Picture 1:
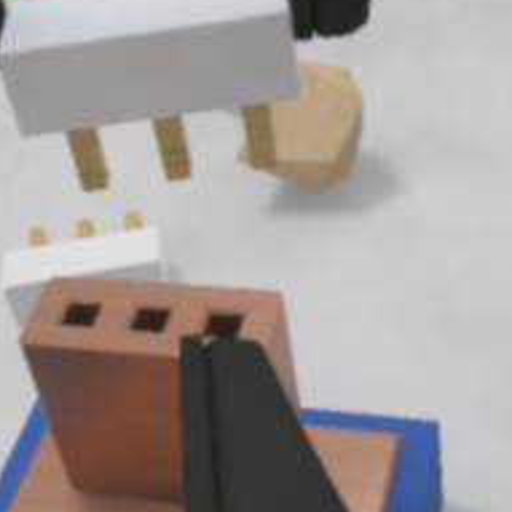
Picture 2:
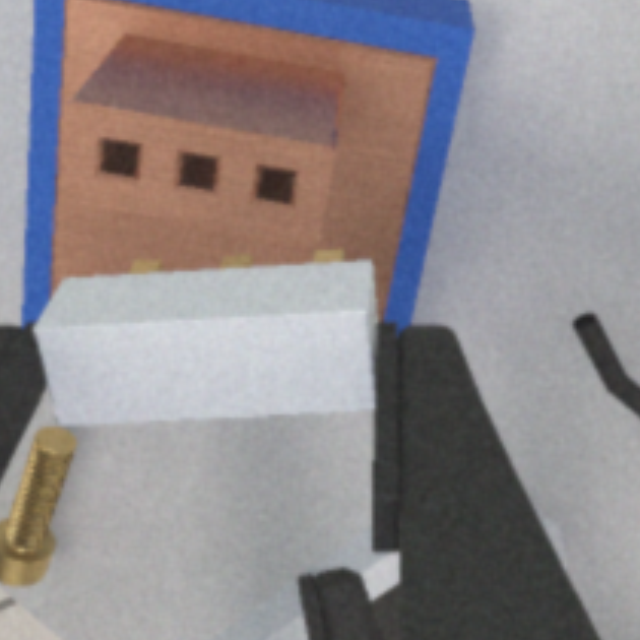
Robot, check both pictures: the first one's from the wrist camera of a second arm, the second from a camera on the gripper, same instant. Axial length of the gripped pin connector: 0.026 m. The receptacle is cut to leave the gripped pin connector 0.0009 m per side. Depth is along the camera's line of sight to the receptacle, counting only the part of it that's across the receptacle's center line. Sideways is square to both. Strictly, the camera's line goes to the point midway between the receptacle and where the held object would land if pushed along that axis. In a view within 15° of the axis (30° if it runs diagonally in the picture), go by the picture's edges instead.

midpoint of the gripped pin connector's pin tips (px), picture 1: (179, 172)
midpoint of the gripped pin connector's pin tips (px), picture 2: (240, 267)
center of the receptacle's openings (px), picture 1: (149, 317)
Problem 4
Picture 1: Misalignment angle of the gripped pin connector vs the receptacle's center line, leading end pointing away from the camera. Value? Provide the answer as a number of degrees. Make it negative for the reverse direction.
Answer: 0
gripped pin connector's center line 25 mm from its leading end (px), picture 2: (209, 365)
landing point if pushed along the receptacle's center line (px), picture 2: (263, 183)
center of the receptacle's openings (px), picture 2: (197, 174)
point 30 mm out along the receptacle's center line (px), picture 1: (109, 165)
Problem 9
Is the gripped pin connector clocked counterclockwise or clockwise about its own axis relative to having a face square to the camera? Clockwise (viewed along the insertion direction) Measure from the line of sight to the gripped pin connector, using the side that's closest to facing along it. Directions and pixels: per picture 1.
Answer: clockwise
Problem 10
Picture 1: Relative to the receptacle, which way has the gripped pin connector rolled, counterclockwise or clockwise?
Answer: counterclockwise
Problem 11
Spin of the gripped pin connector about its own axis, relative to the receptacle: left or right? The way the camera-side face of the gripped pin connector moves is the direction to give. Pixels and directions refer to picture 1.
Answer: right
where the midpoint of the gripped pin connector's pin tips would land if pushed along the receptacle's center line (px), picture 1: (211, 320)
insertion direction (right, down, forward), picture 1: [0.19, 0.72, 0.66]
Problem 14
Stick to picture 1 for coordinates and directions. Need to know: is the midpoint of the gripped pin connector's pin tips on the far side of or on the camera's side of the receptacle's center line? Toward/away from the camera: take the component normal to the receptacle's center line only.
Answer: camera's side
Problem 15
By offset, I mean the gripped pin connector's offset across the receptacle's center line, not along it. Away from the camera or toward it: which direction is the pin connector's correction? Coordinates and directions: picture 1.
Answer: Away from the camera.
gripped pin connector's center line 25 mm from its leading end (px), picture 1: (143, 16)
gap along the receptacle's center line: 28.9 mm
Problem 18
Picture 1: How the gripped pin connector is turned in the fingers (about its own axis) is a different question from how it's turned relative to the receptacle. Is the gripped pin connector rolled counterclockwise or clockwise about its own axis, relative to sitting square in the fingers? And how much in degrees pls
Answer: counterclockwise, 4 degrees
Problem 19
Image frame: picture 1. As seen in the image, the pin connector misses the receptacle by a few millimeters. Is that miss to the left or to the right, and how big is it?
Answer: To the right, 9.3 mm
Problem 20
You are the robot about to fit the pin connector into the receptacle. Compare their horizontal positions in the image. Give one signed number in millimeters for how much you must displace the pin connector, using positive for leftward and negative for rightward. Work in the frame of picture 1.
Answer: +9.3 mm
